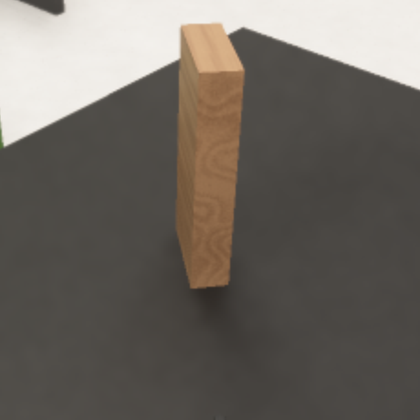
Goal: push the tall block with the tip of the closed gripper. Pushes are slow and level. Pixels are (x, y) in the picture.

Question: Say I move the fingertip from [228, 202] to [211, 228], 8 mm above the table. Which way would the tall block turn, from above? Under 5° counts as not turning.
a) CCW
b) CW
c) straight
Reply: a
